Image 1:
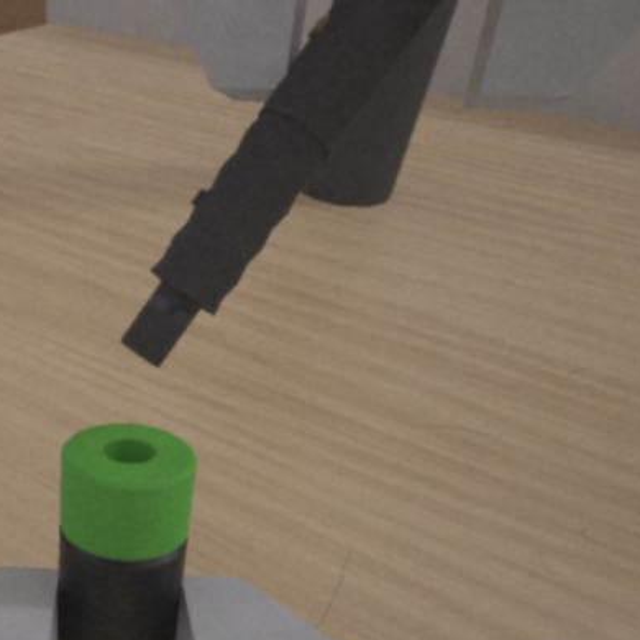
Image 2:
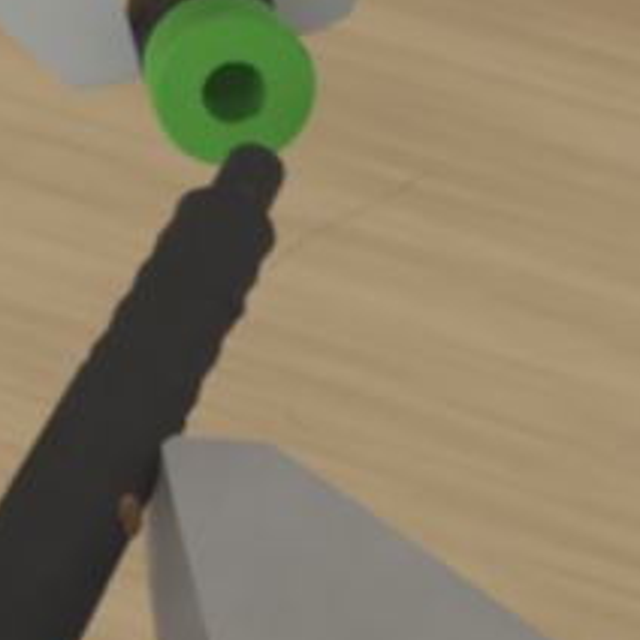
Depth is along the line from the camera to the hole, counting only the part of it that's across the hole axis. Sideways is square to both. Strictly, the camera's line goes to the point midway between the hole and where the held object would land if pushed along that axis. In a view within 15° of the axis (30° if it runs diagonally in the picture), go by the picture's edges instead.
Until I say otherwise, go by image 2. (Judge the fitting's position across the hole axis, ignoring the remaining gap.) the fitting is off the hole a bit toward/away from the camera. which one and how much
away, 2.5 mm

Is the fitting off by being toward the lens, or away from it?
Away from the lens, 2.5 mm.

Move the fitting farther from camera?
No

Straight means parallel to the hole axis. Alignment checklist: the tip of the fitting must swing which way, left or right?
left

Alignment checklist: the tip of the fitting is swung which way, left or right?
right

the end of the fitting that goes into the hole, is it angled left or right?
right

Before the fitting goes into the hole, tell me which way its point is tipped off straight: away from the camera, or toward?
Toward

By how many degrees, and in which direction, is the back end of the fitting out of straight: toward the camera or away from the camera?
5°, away from the camera
